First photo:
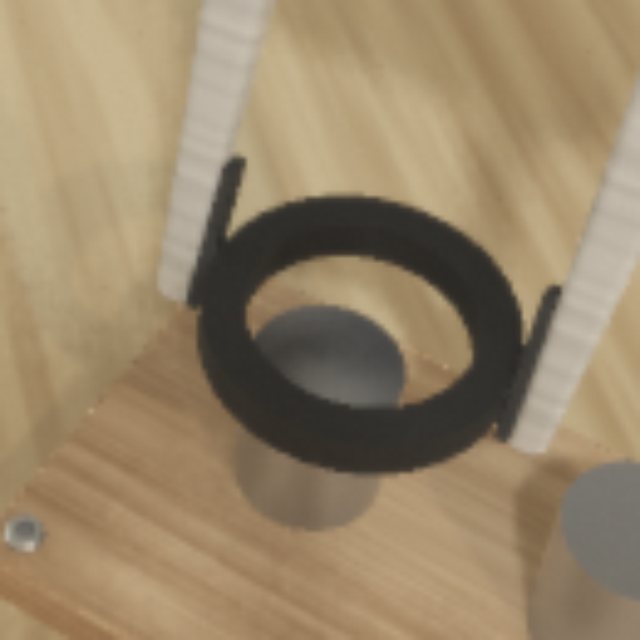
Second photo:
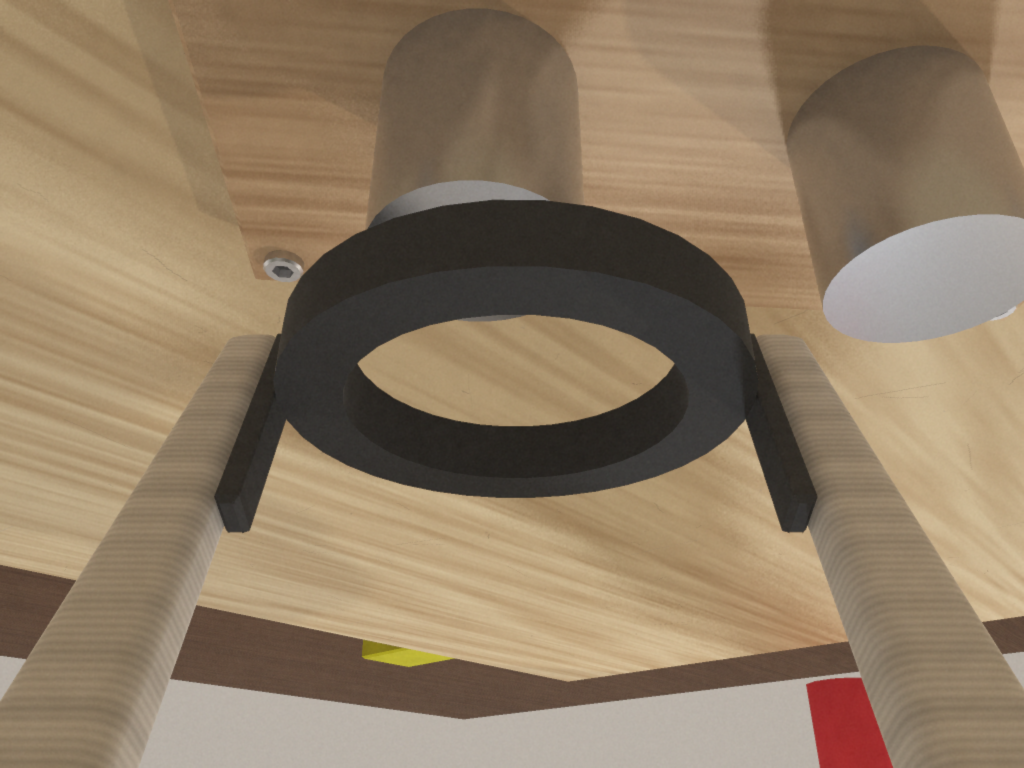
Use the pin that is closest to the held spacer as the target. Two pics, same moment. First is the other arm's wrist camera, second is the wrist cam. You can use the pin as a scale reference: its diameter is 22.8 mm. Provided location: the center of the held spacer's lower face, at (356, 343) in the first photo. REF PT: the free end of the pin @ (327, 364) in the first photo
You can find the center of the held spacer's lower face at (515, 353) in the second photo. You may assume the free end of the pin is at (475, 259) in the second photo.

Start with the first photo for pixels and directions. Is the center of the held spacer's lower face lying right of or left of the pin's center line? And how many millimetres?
right, 3.4 mm
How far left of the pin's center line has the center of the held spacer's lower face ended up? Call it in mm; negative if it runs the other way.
-3.4
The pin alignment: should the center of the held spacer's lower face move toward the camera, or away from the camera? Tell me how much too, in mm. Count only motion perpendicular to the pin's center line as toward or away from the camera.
away, 3.4 mm
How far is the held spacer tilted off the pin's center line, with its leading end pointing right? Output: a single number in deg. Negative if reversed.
0
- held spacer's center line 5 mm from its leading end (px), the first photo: (361, 319)
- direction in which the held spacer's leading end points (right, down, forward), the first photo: [-0.11, 0.76, 0.65]
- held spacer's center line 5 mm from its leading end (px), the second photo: (515, 397)
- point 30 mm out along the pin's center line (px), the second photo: (466, 542)
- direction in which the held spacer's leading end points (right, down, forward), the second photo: [0.00, -0.87, 0.49]
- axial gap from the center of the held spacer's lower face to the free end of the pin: 9.8 mm
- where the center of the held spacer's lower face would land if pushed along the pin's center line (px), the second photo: (515, 273)
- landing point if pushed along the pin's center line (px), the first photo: (347, 387)
